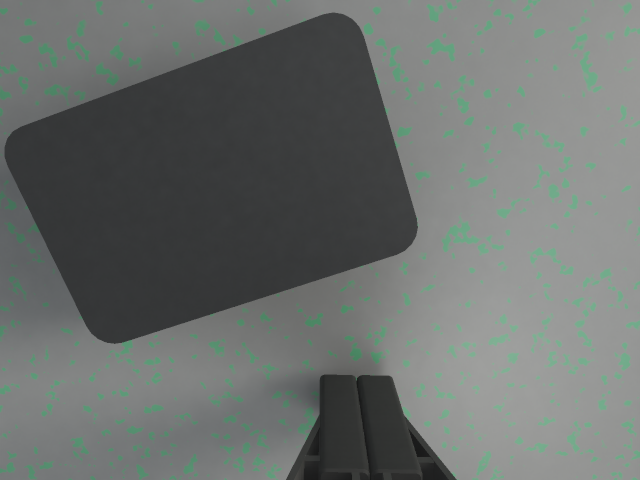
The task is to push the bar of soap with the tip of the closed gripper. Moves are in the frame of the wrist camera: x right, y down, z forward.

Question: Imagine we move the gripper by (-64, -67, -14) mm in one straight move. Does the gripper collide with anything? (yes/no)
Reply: yes

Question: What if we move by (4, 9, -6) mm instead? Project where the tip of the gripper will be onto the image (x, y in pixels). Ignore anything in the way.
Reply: (370, 442)

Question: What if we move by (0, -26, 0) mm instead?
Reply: (355, 319)
